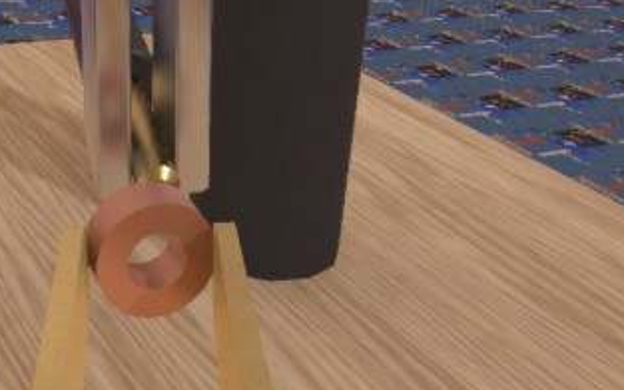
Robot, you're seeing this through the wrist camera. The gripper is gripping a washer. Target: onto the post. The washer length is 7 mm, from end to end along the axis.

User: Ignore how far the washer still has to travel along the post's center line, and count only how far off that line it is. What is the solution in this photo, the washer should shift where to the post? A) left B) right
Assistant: B

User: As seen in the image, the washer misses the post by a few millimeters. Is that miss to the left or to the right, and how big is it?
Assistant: To the left, 4.0 mm

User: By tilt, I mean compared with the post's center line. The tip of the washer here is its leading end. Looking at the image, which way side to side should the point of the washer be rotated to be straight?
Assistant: Right

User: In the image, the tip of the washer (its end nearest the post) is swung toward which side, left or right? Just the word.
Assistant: left

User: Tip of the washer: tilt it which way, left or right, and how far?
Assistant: 9° to the right
